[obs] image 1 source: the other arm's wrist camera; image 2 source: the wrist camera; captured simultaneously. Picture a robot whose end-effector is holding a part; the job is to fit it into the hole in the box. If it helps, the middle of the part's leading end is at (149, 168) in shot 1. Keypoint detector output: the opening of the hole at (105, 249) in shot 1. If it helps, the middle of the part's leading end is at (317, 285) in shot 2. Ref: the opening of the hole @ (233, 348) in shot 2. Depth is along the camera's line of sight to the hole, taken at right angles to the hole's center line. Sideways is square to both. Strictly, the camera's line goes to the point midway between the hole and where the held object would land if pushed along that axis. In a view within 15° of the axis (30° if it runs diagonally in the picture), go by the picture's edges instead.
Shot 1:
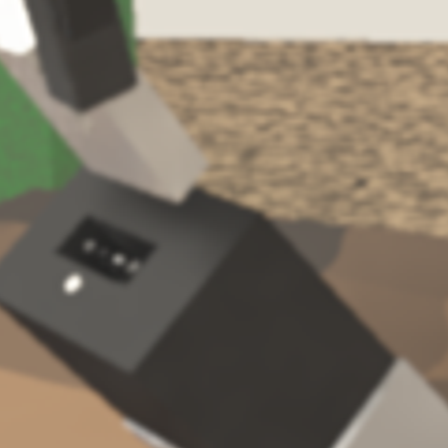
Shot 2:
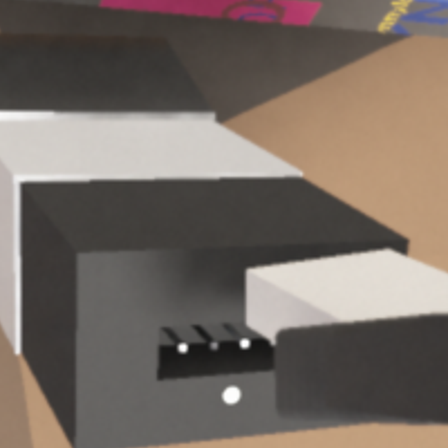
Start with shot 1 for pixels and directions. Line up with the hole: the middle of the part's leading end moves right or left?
Left

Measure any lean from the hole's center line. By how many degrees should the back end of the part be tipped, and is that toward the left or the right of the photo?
4°, toward the left.

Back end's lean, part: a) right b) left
a

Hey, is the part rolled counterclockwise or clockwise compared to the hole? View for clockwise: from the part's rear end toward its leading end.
Counterclockwise

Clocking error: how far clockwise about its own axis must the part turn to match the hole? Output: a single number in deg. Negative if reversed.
3

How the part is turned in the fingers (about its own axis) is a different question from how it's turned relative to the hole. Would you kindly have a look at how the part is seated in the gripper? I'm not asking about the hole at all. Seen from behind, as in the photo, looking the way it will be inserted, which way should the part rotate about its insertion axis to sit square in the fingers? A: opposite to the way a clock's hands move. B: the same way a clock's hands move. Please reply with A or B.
B

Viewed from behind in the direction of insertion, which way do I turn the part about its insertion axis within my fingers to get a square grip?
Clockwise

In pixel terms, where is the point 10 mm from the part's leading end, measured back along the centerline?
(111, 119)

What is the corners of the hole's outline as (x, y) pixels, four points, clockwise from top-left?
(86, 213), (159, 245), (124, 287), (53, 252)

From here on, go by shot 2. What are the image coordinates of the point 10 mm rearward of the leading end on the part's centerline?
(362, 308)

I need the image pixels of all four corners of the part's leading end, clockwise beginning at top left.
(244, 269), (387, 249), (384, 301), (244, 323)

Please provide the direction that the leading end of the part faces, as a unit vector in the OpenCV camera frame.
[-0.46, -0.34, 0.82]

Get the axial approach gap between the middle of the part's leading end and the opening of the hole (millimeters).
7.5 mm

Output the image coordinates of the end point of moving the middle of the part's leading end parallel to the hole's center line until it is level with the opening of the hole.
(293, 267)

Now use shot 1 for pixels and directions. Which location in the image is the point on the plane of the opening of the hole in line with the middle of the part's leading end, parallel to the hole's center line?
(181, 201)
